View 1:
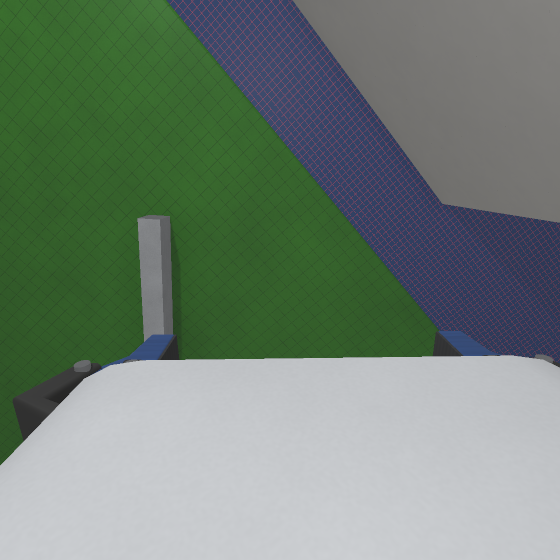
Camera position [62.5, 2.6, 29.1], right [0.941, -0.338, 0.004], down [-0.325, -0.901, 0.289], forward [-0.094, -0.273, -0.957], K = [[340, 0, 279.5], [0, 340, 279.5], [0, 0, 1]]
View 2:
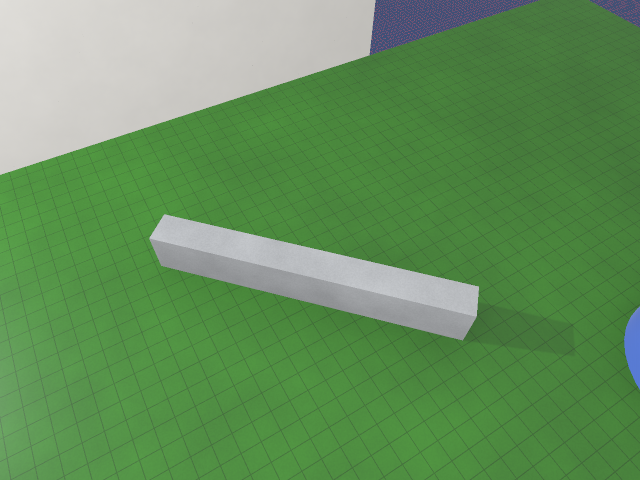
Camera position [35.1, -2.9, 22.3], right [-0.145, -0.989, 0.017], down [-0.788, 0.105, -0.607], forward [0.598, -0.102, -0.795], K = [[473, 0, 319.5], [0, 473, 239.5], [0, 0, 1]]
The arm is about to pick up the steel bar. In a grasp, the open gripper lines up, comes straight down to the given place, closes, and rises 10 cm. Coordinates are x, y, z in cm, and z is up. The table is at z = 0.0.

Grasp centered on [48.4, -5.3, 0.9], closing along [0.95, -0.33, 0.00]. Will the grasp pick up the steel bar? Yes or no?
Yes
